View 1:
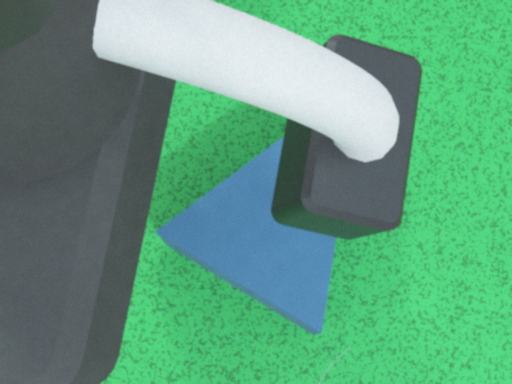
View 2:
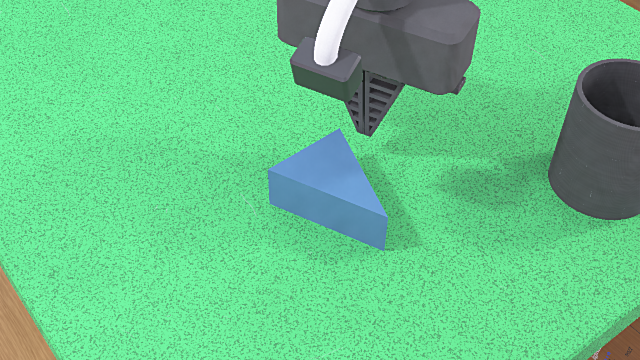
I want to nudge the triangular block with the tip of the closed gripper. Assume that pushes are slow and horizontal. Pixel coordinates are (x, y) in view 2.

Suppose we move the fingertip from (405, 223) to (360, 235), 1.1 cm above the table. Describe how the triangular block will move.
It slides, and turns clockwise by about 30° (seen from above).
